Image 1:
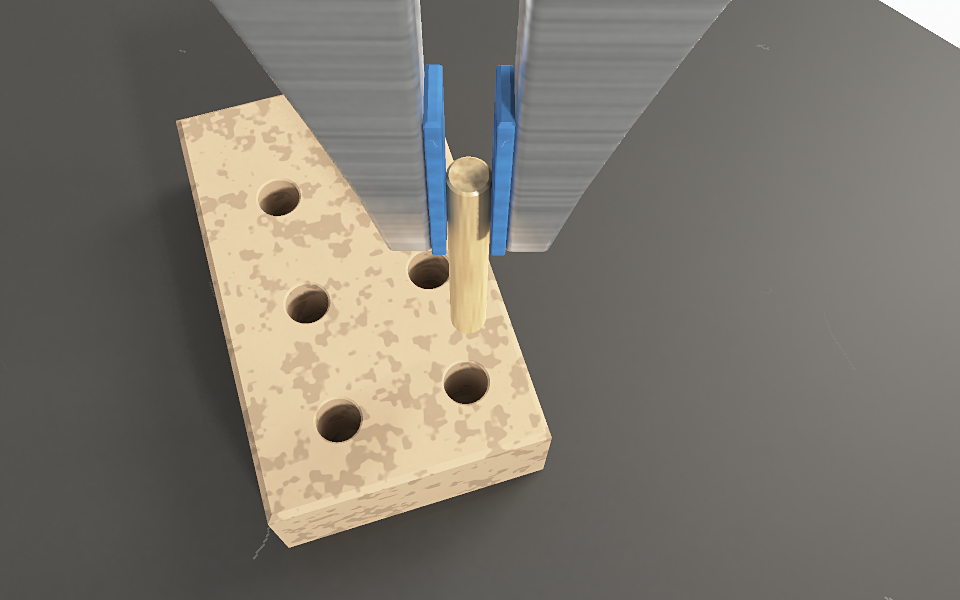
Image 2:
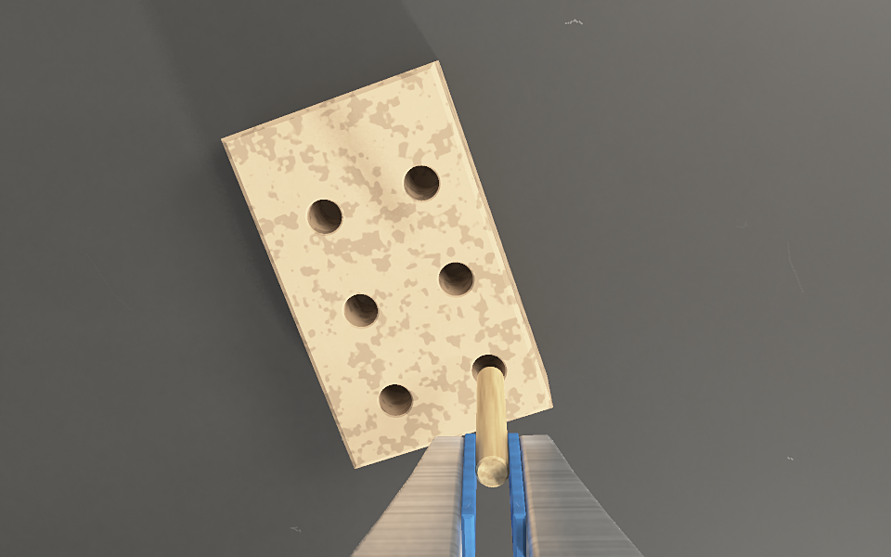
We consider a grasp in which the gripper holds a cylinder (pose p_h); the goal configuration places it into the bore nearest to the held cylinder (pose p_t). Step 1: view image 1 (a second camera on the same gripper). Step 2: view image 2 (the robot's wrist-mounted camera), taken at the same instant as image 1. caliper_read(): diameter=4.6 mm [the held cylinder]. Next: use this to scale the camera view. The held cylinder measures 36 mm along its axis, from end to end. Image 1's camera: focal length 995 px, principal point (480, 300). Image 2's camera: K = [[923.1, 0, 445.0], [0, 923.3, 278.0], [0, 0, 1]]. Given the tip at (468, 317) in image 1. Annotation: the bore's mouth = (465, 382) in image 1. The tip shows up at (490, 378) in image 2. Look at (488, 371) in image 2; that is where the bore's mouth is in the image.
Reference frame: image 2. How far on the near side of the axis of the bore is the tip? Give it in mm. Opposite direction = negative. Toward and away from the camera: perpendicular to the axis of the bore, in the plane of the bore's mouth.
3.8
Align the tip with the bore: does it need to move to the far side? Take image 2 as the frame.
Yes
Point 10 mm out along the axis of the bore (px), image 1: (465, 357)
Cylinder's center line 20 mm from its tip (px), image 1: (468, 248)
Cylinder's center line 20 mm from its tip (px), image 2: (491, 425)
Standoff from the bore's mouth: 14.3 mm
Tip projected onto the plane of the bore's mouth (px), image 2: (489, 351)
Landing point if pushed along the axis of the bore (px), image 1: (468, 357)
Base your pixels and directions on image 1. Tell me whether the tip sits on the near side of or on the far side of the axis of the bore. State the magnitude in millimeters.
3.8 mm to the far side
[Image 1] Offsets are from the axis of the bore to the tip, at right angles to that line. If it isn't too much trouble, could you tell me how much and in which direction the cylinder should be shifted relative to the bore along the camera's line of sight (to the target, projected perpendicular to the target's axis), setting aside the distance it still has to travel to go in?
3.8 mm toward the camera
